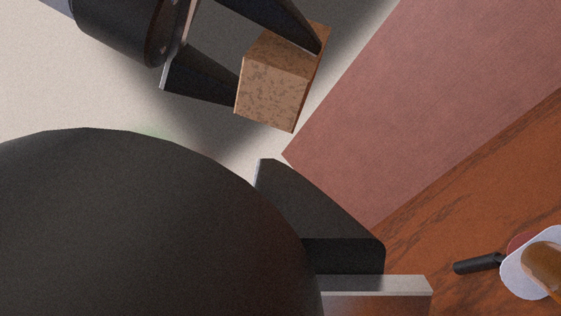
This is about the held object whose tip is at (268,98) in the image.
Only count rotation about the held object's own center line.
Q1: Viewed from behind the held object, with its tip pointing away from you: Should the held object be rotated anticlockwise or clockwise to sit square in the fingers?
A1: anticlockwise
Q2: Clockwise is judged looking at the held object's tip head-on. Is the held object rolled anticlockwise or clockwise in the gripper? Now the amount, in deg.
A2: anticlockwise, 14 degrees
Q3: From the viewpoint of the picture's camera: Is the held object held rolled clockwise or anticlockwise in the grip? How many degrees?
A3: anticlockwise, 14 degrees
